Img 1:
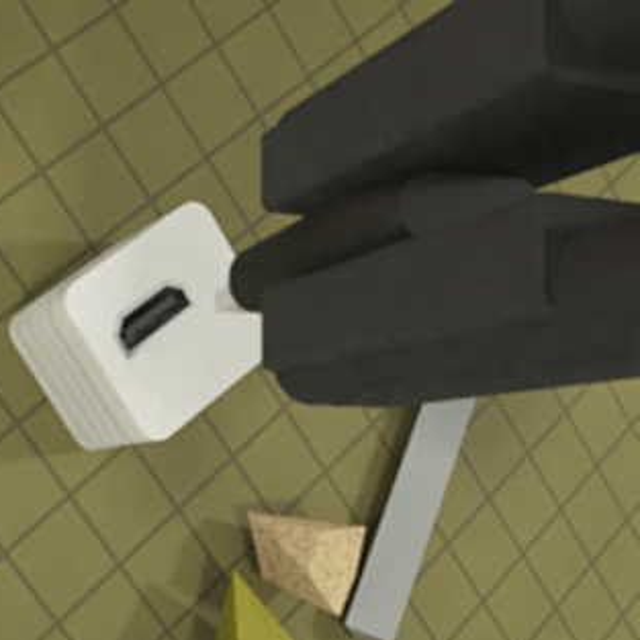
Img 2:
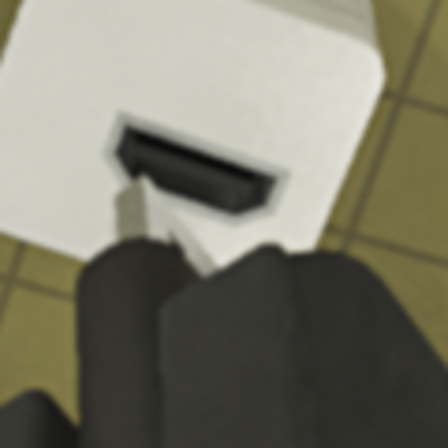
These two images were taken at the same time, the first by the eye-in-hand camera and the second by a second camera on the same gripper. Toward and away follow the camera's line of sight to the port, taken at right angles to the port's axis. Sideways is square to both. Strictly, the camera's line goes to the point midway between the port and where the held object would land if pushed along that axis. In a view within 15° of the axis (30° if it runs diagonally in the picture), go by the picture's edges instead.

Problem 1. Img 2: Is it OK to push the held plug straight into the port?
Not yet. Swing the held plug's back end 8° left and 7° towards the camera, pivoting on its tip. Twist it 36° counterclockwise, as seen from its back end. Shift the held plug 1 mm right and 5 mm away from the camera. Then guide it straight in.
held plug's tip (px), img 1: (261, 298)
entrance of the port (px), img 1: (152, 314)
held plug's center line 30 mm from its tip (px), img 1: (406, 237)
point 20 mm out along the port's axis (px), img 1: (232, 283)
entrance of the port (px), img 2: (192, 174)
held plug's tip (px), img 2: (171, 250)
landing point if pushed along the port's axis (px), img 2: (182, 126)
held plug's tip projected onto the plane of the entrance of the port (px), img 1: (176, 328)
